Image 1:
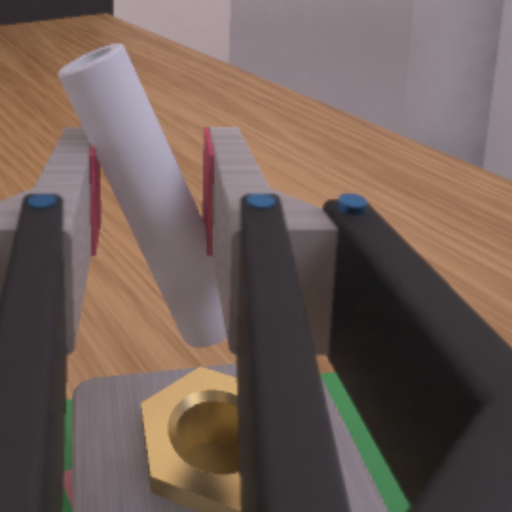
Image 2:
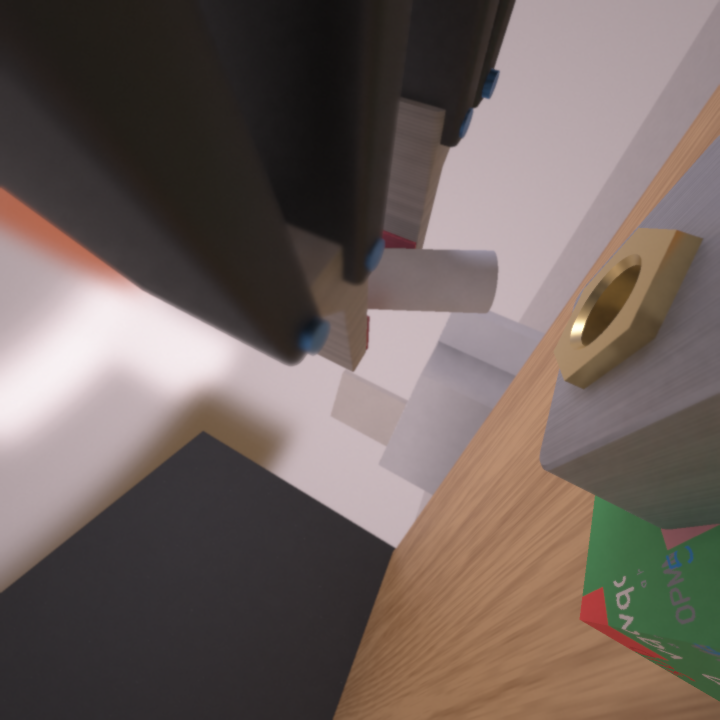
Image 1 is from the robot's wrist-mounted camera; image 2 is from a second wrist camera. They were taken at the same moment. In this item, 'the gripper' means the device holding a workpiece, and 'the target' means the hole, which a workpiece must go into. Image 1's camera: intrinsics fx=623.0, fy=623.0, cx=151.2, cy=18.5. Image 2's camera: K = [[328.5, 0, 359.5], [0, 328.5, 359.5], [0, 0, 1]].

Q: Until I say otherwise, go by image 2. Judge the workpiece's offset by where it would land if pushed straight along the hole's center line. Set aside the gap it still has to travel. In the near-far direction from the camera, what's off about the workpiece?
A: It's too far from the camera.
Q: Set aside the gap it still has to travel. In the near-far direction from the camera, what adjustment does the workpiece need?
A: Move it nearer the camera.
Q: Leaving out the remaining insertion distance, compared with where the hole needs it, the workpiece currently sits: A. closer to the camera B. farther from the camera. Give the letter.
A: B
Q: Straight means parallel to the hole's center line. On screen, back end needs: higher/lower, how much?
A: Higher, 19°
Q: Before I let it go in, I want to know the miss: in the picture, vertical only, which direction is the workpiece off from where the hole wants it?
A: Down
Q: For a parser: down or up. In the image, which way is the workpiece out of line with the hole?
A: down
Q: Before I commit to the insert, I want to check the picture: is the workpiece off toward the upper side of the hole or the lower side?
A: It's off toward the lower side in the picture.
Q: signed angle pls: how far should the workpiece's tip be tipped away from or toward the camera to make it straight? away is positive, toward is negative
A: -15°
